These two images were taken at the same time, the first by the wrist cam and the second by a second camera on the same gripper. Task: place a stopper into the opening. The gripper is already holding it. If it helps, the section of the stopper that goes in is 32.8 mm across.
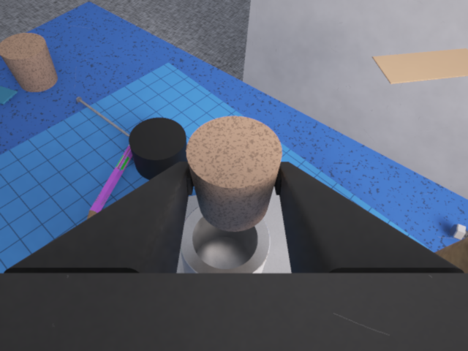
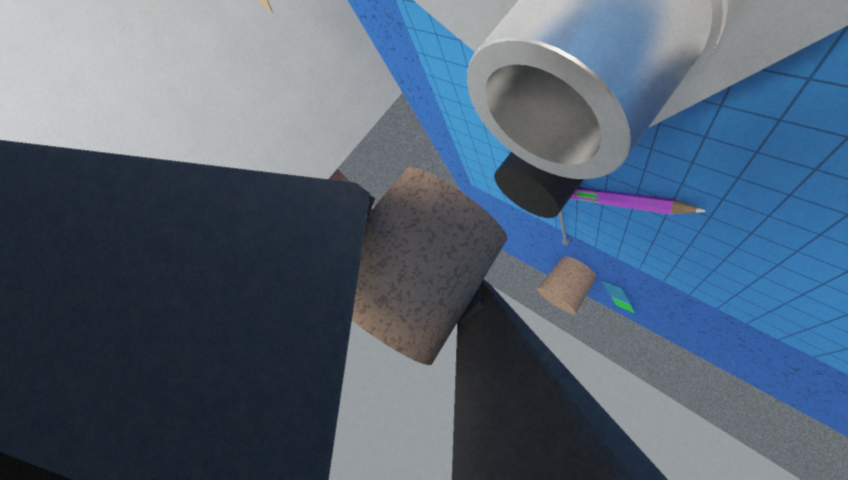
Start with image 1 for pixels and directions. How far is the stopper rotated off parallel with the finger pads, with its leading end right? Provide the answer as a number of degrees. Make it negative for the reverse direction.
0
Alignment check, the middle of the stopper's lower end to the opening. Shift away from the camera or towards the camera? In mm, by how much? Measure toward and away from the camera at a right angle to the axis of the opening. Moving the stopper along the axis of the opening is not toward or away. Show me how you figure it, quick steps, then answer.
Image 1: leading end at (233, 200), opening at (225, 237)
Image 2: leading end at (455, 206), opening at (538, 119)
Let g be the gap along the axis, d the offset away from image 1's camera, and s the offset to the right in image 1
s ≈ 2.1 mm
In image 1 it looks 16.2 mm out along the axis: 0.43 g + 0.9 d - 0.01 s = 16.2
In image 2 it looks 27.3 mm out along the axis: 0.84 g + 0.49 d - 0.21 s = 27.3
Solving: g = 31.2 mm, d = 3.1 mm
=> towards, 3.1 mm
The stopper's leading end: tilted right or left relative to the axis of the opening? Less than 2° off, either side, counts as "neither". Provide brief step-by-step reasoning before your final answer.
Leading end at (233, 200)
30 mm back along its center line: (234, 156)
If it were straight, that would be at (238, 158)
The difference has a component of 4.5 px left
At about 2.69 px/mm, that's 4.5 / 2.69 = 1.7 mm
Its back end leans asin(1.7 / 30) = 3° that way, so its leading end points right
=> right
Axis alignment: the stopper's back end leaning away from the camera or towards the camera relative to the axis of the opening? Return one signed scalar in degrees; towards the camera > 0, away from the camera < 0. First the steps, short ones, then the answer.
Leading end at (233, 200)
30 mm back along its center line: (234, 156)
If it were straight, that would be at (238, 158)
The difference has a component of 1.7 px away from the camera
At about 2.11 px/mm, that's 1.7 / 2.11 = 0.8 mm
Its back end leans asin(0.8 / 30) = 2° that way, so its leading end points towards the camera
=> -2
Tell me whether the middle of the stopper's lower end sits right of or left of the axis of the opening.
right
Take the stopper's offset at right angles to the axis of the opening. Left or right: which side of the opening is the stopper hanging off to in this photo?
right
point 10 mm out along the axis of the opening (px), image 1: (226, 228)
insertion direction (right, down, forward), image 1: [-0.06, 0.58, 0.81]
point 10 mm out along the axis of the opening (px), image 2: (516, 148)
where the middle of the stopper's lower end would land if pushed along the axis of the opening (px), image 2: (525, 116)
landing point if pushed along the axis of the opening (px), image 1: (230, 232)
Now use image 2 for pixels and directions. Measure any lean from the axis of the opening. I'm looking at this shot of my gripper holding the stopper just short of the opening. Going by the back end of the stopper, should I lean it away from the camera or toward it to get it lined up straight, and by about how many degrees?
Toward the camera, 3°
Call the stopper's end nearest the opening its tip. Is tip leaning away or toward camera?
toward
